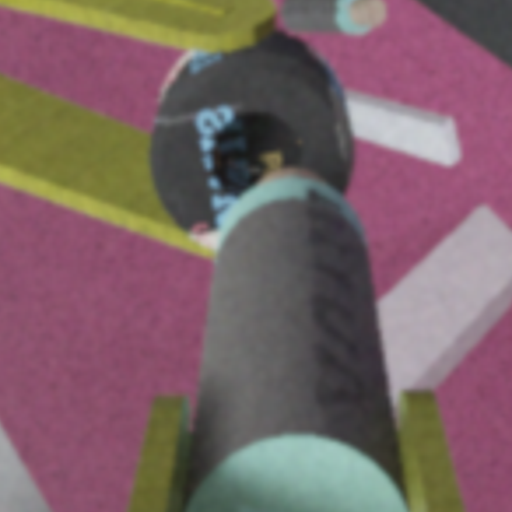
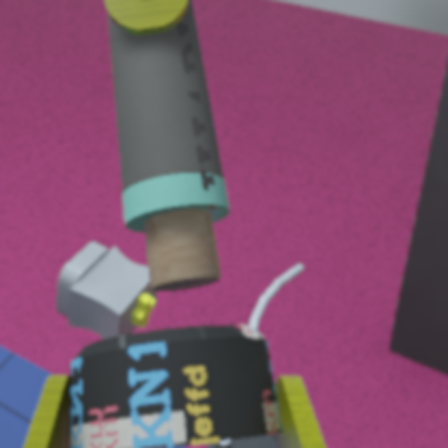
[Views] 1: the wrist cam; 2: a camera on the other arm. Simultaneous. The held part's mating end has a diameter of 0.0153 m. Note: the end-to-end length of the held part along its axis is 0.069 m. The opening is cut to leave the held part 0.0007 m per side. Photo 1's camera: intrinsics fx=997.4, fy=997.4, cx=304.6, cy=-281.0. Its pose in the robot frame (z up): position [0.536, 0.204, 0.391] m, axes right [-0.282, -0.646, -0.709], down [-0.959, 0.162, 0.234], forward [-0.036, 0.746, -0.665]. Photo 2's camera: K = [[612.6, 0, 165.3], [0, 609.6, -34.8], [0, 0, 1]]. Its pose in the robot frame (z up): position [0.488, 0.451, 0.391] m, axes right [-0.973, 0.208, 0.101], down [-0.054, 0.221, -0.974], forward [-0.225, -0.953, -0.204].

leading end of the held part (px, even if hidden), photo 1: (291,212)
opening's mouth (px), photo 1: (255,157)
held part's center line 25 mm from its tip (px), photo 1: (292,297)
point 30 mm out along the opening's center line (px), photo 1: (255,250)
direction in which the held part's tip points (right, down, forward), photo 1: [-0.02, 0.00, 1.00]
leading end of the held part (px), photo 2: (186,284)
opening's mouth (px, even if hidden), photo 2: (166,340)
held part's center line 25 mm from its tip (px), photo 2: (170,166)
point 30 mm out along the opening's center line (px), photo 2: (153,183)
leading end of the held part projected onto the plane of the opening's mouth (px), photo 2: (192,340)
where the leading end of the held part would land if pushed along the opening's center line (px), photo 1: (289,182)

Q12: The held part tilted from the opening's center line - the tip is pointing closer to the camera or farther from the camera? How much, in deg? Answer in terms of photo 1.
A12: 2 degrees farther

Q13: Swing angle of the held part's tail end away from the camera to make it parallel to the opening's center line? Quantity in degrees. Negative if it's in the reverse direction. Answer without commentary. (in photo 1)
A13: 2

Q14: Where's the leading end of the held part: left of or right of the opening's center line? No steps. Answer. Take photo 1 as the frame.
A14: right

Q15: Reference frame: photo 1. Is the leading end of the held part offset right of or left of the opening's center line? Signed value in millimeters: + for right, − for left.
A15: 6

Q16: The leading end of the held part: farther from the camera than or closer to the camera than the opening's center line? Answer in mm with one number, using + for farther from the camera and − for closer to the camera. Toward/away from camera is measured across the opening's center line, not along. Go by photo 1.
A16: 5

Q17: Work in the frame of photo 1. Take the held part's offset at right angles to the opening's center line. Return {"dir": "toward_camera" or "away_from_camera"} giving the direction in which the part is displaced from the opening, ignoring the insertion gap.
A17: {"dir": "away_from_camera"}

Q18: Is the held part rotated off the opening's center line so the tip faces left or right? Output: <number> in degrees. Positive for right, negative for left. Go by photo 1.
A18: 2

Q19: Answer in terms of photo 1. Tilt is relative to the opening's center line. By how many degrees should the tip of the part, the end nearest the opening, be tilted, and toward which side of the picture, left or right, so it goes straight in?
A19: 2° to the left
